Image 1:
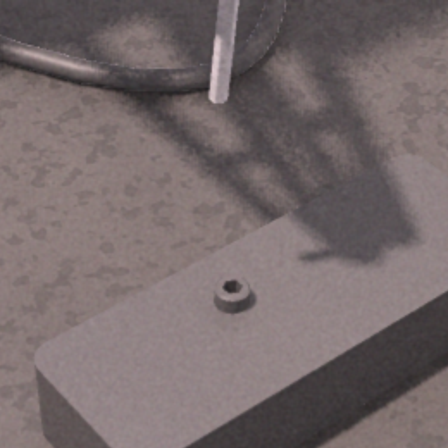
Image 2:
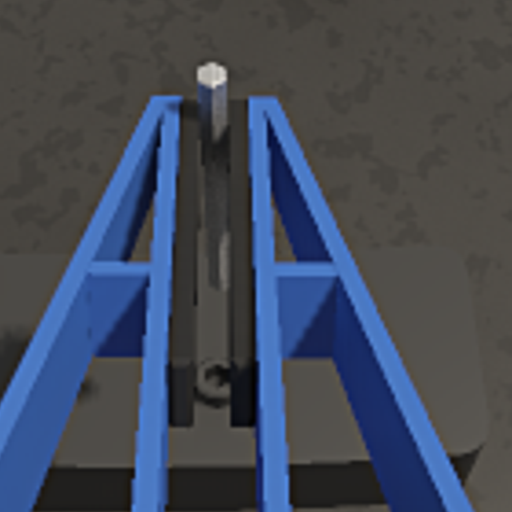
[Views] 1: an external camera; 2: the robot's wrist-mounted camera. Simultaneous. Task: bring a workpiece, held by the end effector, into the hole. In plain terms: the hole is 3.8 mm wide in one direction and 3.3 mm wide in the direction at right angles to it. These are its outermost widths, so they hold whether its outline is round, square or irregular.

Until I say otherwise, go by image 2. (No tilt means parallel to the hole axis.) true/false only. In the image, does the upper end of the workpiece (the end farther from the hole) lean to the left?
true
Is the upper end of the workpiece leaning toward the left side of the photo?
Yes
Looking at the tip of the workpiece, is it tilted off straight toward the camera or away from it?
Toward
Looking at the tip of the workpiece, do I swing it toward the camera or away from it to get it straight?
Away
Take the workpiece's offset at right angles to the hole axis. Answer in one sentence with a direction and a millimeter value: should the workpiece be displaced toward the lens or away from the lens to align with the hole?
It should be displaced 5.5 mm away from the lens.
